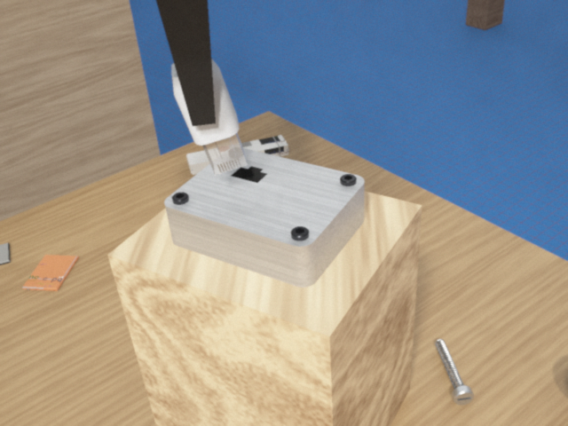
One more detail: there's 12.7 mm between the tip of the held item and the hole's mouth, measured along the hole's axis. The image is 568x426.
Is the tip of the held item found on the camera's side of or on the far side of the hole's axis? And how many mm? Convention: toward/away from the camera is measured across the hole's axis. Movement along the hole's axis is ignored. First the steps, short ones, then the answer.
Tip at (230,165), hole at (248,174)
Gap along the axis ≈ 12.7 mm
Pushed straight in, it lands at (234,196)
Its miss has a component of 19.2 px towards the camera
Scale that way ≈ 1.46 px/mm
Offset = 19.2 / 1.46 = 13.2 mm
Answer: 13.2 mm to the camera's side
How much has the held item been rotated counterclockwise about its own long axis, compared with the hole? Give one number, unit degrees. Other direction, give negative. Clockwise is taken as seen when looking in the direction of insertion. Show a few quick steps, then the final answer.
Across its tip, its midline runs from (214,170) to (246,160)
Matched to the hole, that would run from (217,162) to (244,167)
So it's rolled about 39° counterclockwise
Answer: 39
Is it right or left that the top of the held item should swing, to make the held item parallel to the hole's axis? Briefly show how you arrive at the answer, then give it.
Tip at (230,165)
10 mm back along its center line: (221,141)
If it were straight, that would be at (227,139)
The difference has a component of 6.1 px left
At about 3.01 px/mm, that's 6.1 / 3.01 = 2.0 mm
Its top leans asin(2.0 / 10) = 12° that way, so its tip points right
Answer: right
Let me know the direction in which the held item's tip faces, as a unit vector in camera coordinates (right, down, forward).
[0.26, 0.72, 0.64]
